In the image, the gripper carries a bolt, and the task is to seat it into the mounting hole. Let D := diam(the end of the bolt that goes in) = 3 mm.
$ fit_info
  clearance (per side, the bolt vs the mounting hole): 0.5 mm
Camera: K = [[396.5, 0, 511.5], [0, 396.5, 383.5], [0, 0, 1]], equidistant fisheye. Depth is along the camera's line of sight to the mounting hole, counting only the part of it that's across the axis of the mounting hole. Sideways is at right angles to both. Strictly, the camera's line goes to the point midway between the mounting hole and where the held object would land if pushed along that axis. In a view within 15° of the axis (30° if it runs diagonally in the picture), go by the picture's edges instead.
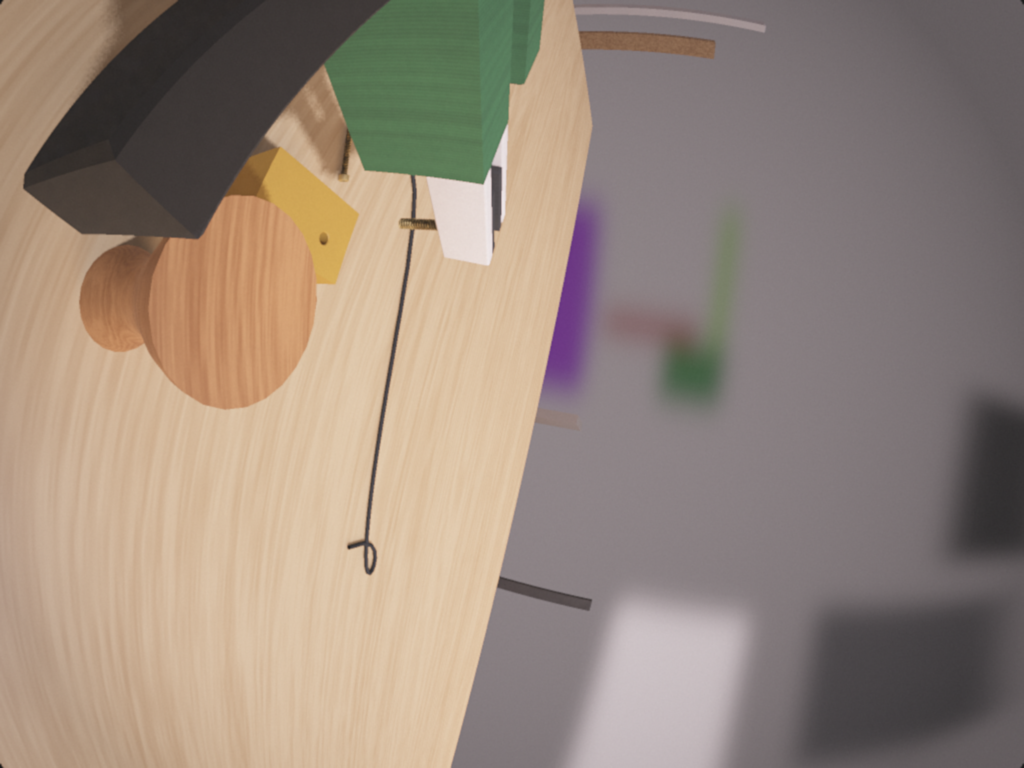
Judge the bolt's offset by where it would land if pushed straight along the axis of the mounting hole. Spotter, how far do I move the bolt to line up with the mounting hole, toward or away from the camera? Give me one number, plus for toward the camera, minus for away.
-3.9 mm

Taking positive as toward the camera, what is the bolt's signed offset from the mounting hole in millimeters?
+3.9 mm

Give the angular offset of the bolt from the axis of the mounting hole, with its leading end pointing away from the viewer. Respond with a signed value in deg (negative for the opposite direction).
-2
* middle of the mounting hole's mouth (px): (324,238)
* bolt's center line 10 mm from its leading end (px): (435,224)
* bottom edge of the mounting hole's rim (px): (324,244)
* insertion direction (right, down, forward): [-0.95, -0.16, 0.28]
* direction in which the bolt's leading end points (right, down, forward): [-0.95, -0.20, 0.23]
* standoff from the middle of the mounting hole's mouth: 31.9 mm
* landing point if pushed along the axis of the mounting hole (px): (315,229)
